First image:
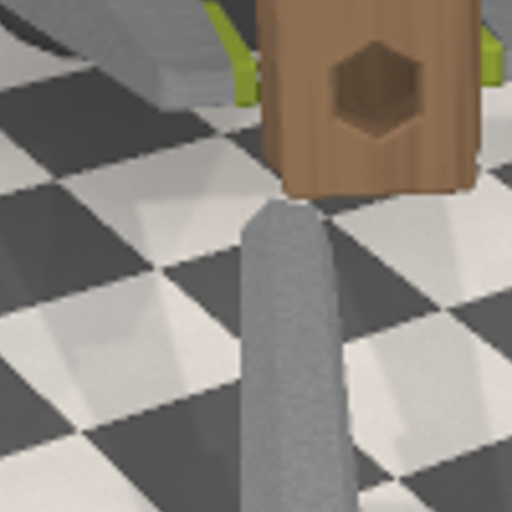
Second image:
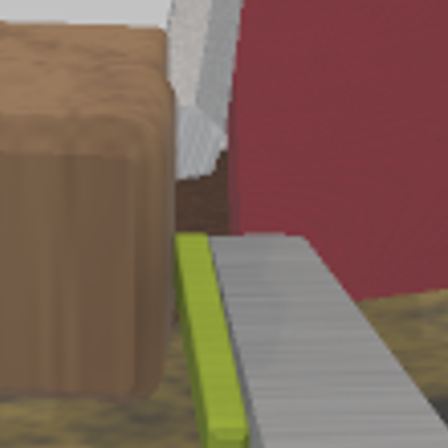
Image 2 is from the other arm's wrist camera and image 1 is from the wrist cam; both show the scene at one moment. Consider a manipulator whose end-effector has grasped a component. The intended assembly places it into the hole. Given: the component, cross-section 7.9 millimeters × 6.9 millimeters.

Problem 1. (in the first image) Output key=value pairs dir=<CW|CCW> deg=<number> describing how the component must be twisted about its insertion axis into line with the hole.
dir=CW deg=16

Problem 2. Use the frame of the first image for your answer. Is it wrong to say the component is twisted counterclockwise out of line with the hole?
No

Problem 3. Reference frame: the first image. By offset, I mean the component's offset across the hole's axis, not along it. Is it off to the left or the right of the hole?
left

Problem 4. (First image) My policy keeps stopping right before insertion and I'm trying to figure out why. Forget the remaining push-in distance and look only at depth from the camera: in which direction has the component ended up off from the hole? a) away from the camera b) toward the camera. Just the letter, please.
a
